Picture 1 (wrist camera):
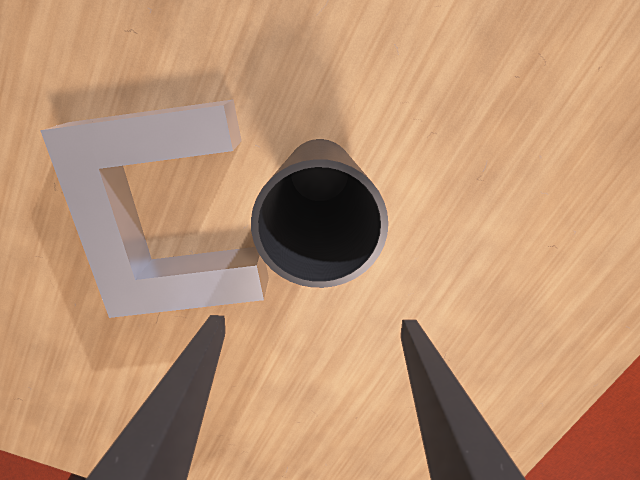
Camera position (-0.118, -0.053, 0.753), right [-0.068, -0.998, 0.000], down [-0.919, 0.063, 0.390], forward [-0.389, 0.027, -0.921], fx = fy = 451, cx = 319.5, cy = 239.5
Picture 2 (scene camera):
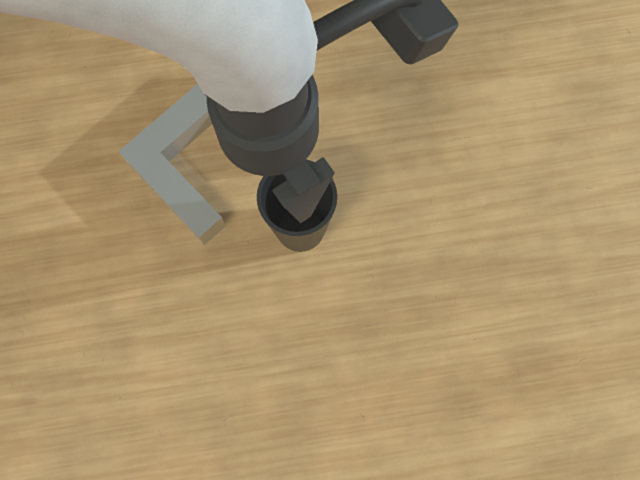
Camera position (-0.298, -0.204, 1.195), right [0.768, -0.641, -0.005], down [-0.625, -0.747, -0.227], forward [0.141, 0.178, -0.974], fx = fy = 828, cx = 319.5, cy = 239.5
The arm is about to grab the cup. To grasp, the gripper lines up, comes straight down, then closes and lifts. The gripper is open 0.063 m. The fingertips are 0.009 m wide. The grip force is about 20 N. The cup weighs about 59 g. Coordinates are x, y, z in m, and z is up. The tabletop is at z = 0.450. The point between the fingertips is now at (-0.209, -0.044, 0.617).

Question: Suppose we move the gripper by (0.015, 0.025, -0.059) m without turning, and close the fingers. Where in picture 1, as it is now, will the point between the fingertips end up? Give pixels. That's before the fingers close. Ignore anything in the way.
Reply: (258, 229)

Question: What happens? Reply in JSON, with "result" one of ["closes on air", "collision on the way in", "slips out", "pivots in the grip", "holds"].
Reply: {"result": "closes on air"}

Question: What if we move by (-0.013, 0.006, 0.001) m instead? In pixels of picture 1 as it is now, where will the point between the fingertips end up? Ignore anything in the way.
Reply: (301, 358)

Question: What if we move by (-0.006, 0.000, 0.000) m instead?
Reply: (313, 338)

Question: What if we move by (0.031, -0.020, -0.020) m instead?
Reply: (360, 221)

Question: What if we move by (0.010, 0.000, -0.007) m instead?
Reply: (311, 292)
